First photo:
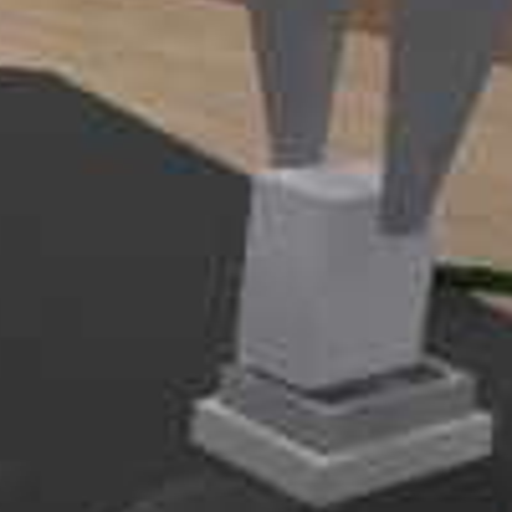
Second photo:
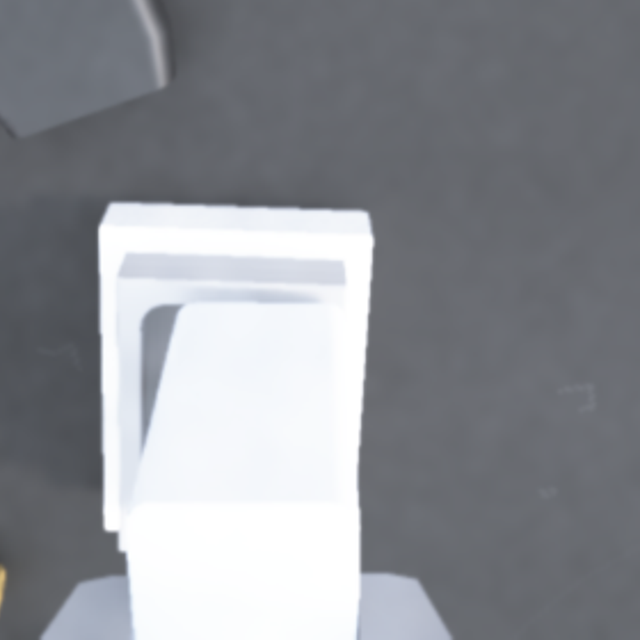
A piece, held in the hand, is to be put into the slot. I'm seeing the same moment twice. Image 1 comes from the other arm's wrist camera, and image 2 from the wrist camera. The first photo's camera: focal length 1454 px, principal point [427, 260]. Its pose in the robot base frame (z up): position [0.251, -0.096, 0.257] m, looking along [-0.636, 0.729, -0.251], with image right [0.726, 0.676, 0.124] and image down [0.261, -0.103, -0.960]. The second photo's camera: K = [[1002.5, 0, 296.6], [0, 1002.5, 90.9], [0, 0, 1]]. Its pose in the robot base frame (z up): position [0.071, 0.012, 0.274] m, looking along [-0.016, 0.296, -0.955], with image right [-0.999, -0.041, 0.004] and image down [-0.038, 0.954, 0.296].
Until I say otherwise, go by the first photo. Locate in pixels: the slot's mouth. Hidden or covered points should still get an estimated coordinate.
[352, 371]
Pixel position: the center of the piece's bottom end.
[328, 359]
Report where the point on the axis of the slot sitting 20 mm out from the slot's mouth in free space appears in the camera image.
[364, 267]
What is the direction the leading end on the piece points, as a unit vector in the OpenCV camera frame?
[-0.14, 0.96, 0.26]
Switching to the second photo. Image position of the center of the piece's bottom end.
[262, 417]
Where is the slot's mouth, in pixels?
[228, 426]
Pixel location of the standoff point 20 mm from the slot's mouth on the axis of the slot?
[216, 545]
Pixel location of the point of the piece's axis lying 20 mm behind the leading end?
[253, 536]
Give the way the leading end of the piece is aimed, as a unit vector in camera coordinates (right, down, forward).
[0.01, -0.30, 0.96]
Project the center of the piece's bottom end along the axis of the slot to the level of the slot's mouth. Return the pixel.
[263, 410]
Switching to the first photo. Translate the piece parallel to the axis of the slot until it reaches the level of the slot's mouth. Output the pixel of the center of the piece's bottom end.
[327, 366]
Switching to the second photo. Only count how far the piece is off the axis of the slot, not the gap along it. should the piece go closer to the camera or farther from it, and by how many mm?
farther from the camera, 3 mm
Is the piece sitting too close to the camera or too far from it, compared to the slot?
Too close
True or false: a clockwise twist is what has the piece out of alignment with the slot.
False
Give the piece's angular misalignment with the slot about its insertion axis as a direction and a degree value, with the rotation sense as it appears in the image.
anticlockwise 3 deg
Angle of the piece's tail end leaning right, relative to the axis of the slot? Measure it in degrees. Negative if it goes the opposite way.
-1
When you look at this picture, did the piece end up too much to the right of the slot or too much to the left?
right
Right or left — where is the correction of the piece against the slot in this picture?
Left
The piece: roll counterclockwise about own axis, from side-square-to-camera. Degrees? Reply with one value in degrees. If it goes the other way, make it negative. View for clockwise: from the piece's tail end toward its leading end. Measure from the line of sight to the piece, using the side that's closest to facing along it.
5
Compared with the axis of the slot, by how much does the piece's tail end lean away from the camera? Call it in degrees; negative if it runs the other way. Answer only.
0
